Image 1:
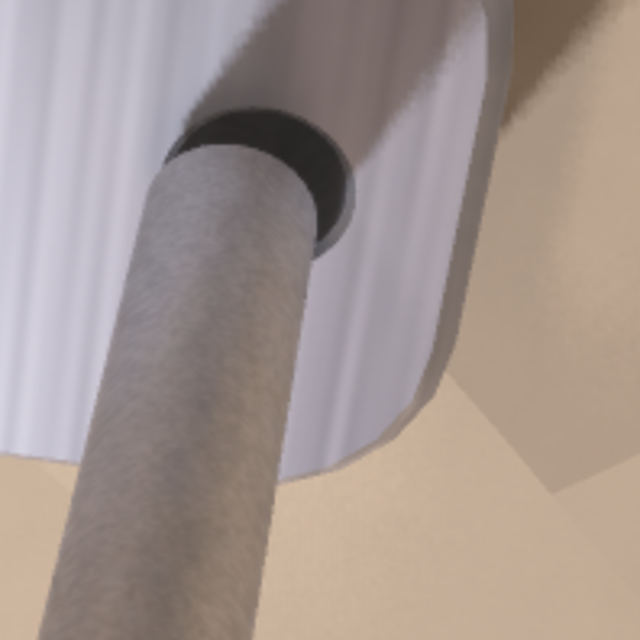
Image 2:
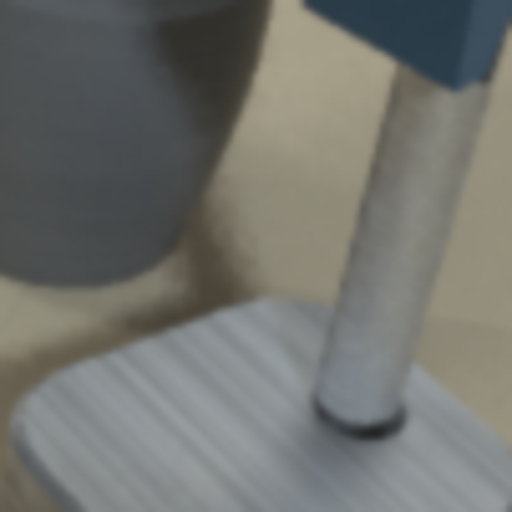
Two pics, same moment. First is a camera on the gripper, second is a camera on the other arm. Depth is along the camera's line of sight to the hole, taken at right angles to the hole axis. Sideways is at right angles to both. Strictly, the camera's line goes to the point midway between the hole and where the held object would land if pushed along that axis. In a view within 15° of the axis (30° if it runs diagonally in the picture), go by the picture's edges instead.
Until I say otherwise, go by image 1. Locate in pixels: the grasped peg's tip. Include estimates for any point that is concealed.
[230, 218]

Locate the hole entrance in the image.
[258, 191]

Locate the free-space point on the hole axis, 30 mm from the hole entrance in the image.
[213, 542]

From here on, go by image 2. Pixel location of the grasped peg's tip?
[357, 394]

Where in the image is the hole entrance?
[359, 407]

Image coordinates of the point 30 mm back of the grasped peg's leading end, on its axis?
[417, 176]

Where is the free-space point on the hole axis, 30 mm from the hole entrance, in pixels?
[424, 189]

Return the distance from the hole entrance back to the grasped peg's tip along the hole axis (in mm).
2.7 mm

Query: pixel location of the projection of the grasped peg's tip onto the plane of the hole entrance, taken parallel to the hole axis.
[351, 412]

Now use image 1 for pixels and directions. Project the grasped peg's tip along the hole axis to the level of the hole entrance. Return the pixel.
[234, 191]
